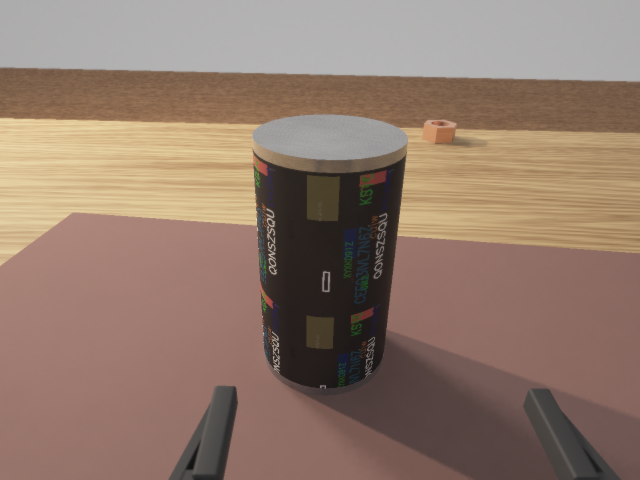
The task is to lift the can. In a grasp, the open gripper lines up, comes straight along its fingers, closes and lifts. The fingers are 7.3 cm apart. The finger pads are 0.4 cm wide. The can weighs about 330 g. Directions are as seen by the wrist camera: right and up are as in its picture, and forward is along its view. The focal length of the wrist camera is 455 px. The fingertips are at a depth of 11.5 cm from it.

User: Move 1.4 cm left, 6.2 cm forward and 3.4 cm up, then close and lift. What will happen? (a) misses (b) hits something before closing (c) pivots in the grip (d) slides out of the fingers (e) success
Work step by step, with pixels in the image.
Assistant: Open fingertips: [231, 252] and [418, 255]
Their height above the table: 8.6 cm
Way in: clear.
Between the pads: nothing. They close 0.7 cm short of it.
Answer: a

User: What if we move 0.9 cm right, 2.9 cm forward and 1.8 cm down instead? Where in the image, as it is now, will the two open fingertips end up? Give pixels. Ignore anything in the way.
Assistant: [283, 421] and [512, 422]

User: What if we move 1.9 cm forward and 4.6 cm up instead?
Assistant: [248, 214] and [496, 218]

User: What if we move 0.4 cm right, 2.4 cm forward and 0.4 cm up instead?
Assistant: [263, 355] and [501, 357]

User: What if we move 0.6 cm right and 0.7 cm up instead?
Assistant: [260, 365] and [547, 368]

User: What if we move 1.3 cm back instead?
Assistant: [227, 413] and [550, 415]
